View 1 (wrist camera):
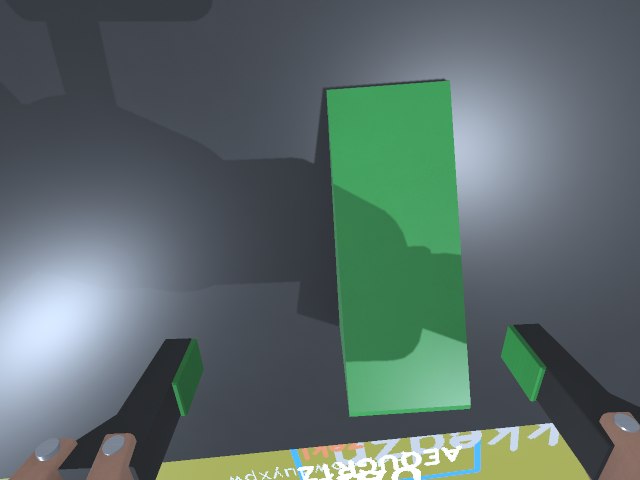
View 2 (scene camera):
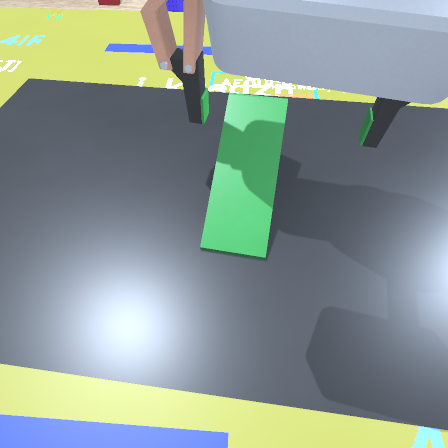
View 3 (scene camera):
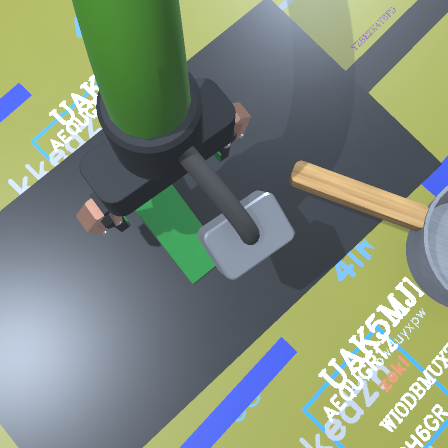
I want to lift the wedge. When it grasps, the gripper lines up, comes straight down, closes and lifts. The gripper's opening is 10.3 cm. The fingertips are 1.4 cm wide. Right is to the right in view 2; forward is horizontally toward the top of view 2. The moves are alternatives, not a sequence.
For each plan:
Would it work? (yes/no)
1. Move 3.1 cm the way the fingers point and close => yes
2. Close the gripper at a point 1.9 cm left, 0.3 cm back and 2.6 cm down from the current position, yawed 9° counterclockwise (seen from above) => yes
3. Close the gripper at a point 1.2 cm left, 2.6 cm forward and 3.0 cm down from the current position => yes
